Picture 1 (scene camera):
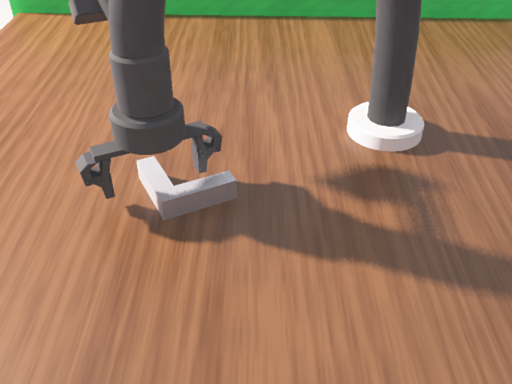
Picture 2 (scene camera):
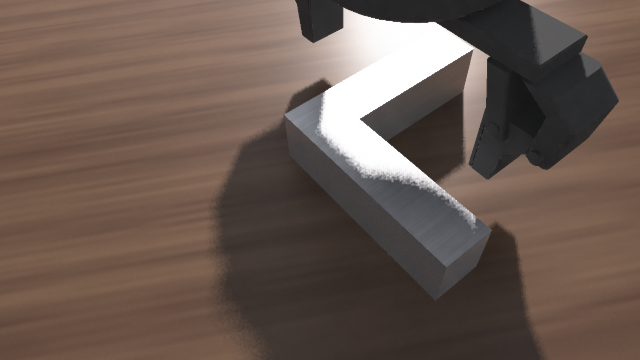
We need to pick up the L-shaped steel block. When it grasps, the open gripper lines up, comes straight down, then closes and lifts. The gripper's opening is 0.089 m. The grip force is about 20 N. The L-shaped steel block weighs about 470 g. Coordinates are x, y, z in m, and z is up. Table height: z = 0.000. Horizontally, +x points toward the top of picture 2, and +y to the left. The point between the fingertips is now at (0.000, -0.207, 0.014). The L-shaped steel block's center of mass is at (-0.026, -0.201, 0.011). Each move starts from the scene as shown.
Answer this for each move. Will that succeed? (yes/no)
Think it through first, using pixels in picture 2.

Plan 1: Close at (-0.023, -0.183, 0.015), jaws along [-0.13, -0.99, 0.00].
Open fingertips: (220, 122) and (460, 136)
Their height above the table: 0.015 m
Way in: clear.
The fingers overlap it by 0.008 m from their tips.
Width at the pads: 0.036 m
Once gripped, the pads press on it about 20° from head-on.
Weight: about 470 g
Center of mass: (386, 142), 0.019 m horizontally from the middle of where it's gripped
The pads can hold that.
Answer: yes

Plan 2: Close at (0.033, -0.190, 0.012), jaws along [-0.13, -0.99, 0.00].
Open fingertips: (253, 38) and (453, 46)
Their height above the table: 0.012 m
Way in: clear.
The fingers overlap it by 0.011 m from their tips.
They only catch its edge, so the first finger pushes it aside.
Answer: no

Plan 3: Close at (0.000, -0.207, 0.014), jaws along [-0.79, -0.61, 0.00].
Open fingertips: (328, 35) and (484, 152)
Their height above the table: 0.014 m
Way in: clear.
The fingers overlap it by 0.009 m from their tips.
Width at the pads: 0.018 m
Once gripped, the pads press on it head-on.
Weight: about 470 g
Center of mass: (386, 142), 0.027 m horizontally from the middle of where it's gripped
The pads can hold that.
Answer: yes

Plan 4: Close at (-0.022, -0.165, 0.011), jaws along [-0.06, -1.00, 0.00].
Open fingertips: (176, 134) and (409, 138)
Their height above the table: 0.011 m
Way in: clear.
The fingers overlap it by 0.012 m from their tips.
Width at the pads: 0.035 m
Once gripped, the pads press on it about 20° from head-on.
Weight: about 470 g
Center of mass: (386, 142), 0.019 m horizontally from the middle of where it's gripped
The pads can hold that.
Answer: yes

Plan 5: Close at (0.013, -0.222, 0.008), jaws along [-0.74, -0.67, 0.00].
Open fingertips: (353, 30) and (518, 130)
Their height above the table: 0.008 m
Way in: clear.
The fingers overlap it by 0.014 m from their tips.
Width at the pads: 0.019 m
Once gripped, the pads press on it head-on.
Weight: about 470 g
Center of mass: (386, 142), 0.045 m horizontally from the middle of where it's gripped
The pads can hold that.
Answer: yes

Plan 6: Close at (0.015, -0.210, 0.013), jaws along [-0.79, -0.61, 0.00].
Open fingertips: (334, 16) and (483, 123)
Their height above the table: 0.013 m
Way in: clear.
The fingers overlap it by 0.009 m from their tips.
Width at the pads: 0.021 m
Once gripped, the pads press on it head-on.
Weight: about 470 g
Center of mass: (386, 142), 0.037 m horizontally from the middle of where it's gripped
The pads can hold that.
Answer: yes
